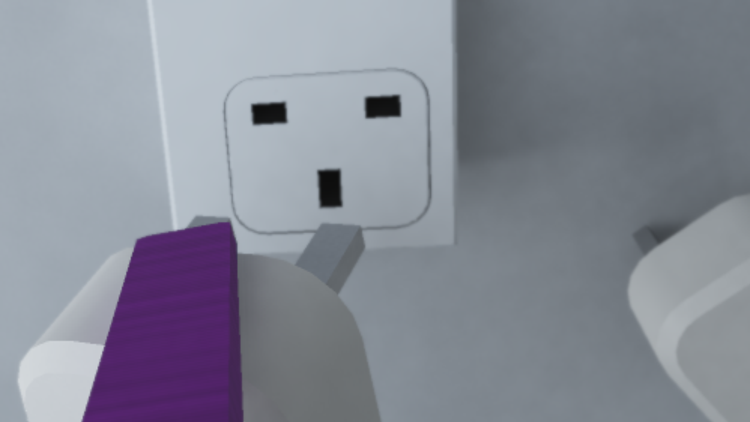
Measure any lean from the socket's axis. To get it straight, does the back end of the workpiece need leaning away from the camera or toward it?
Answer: Toward the camera
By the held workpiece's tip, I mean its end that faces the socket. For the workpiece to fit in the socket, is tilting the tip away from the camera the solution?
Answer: Yes
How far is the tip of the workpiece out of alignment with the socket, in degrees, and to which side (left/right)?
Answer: 23 degrees, right
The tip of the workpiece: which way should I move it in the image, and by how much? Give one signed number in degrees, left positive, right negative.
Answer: 23°
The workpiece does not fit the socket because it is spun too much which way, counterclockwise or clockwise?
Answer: counterclockwise
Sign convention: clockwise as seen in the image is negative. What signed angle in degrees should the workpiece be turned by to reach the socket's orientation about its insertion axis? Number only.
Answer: -7
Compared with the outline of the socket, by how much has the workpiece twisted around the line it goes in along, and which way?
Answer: Anticlockwise, 7°.
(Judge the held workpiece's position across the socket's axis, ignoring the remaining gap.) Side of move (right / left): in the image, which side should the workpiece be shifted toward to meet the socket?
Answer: Right
